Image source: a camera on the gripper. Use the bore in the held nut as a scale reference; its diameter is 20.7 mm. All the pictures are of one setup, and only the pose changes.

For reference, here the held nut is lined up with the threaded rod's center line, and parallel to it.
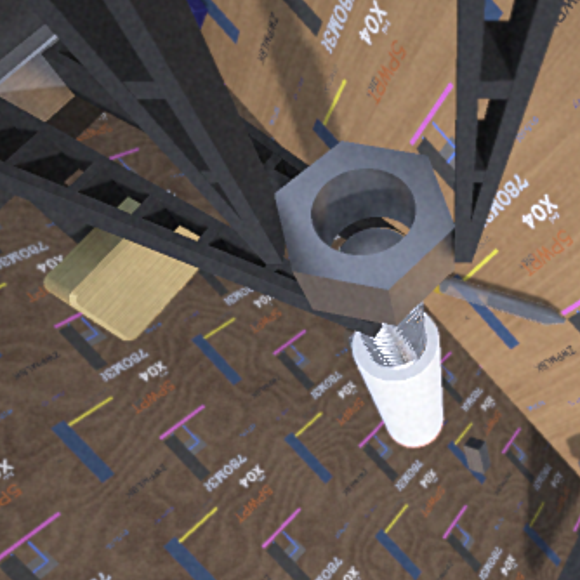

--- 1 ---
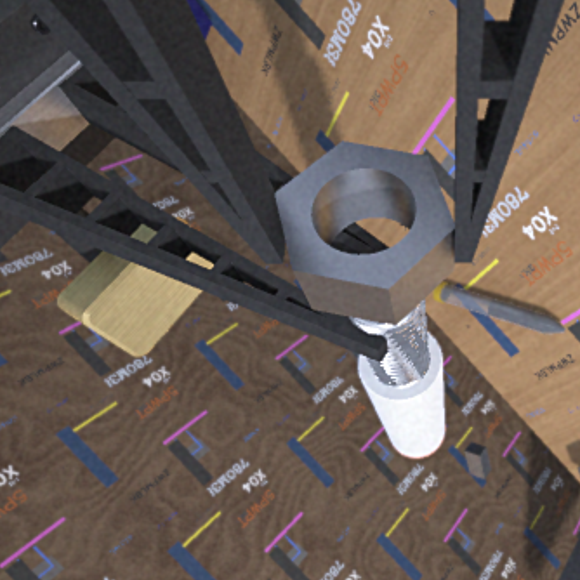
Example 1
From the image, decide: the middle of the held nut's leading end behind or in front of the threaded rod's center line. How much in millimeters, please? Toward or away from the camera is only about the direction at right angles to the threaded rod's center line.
behind, 4 mm

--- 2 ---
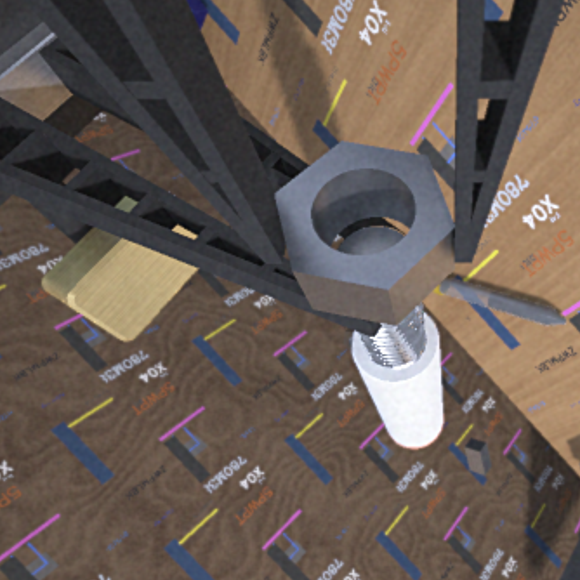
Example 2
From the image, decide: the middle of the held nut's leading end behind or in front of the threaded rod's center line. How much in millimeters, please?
0 mm

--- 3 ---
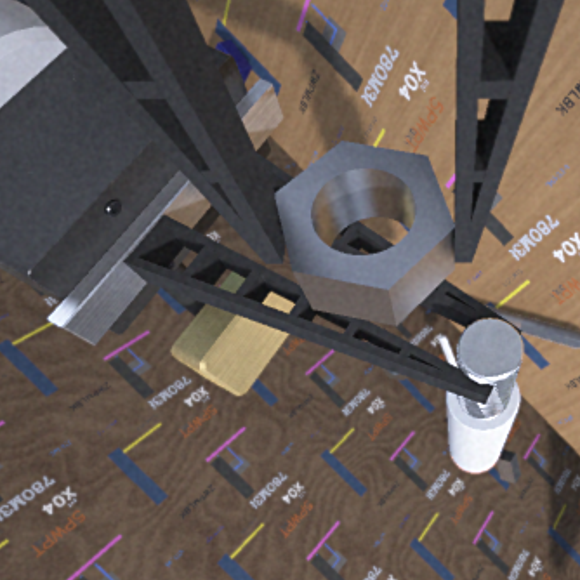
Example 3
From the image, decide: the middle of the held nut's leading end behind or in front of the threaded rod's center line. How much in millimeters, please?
behind, 9 mm

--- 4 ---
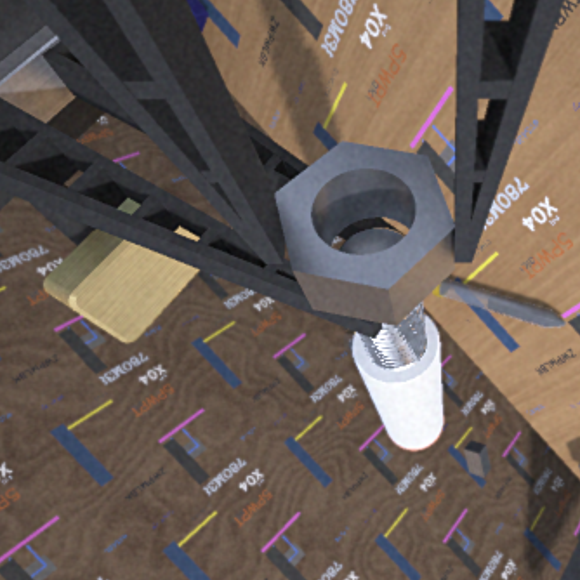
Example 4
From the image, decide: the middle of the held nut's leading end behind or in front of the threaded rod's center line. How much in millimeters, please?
0 mm

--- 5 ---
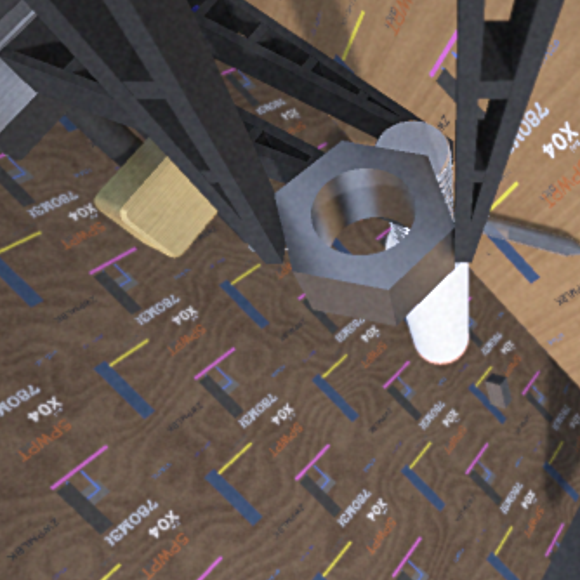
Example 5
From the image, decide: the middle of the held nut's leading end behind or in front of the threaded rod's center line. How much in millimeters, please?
in front, 27 mm

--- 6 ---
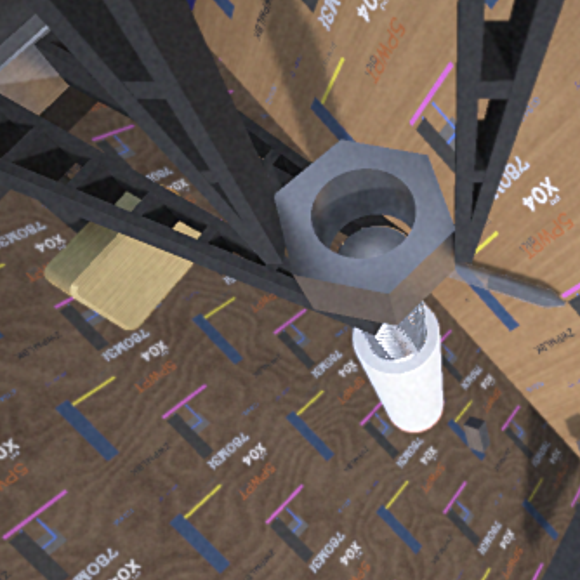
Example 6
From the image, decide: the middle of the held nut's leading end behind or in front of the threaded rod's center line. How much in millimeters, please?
0 mm

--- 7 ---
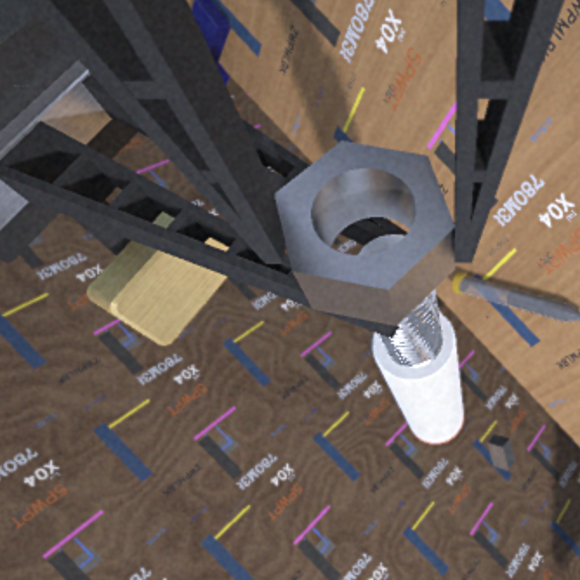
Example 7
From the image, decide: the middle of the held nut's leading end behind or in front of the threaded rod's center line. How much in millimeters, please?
in front, 2 mm
